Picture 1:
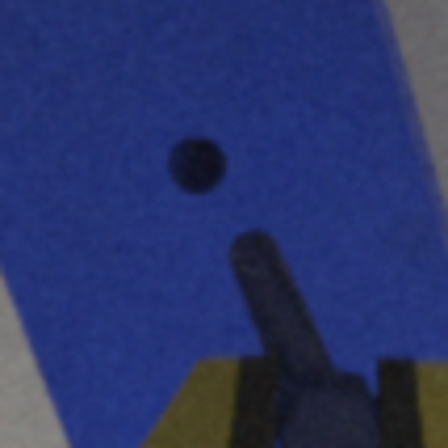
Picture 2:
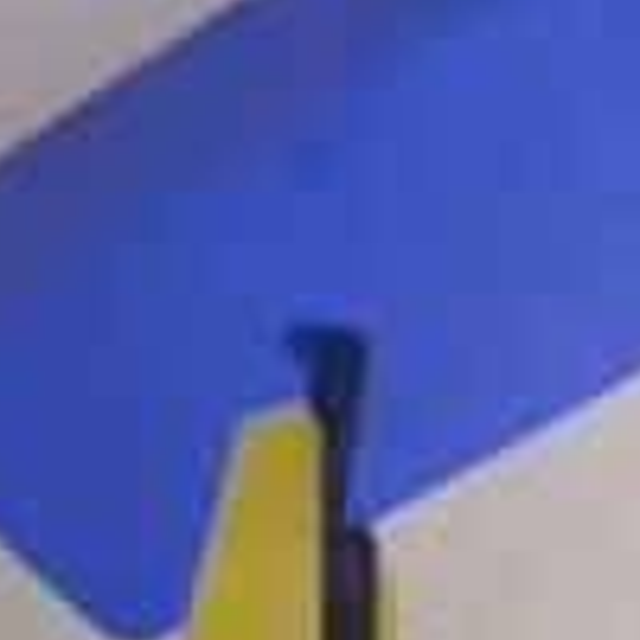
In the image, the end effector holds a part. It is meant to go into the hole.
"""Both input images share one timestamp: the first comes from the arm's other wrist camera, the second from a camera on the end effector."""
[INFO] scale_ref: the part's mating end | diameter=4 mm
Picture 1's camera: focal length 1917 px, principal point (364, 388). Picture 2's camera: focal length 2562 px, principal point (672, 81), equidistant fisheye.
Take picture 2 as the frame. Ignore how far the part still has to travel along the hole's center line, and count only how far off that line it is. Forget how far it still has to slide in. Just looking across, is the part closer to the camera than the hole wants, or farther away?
closer
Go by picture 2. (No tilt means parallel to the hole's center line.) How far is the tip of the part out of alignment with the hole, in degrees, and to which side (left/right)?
4 degrees, right
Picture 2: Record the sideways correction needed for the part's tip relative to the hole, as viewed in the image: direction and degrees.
Left, 4°
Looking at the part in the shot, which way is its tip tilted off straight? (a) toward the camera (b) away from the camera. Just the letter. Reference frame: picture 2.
b
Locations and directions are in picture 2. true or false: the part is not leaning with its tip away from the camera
false
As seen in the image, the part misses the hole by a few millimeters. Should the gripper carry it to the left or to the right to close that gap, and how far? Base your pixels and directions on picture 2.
To the left, 2 mm
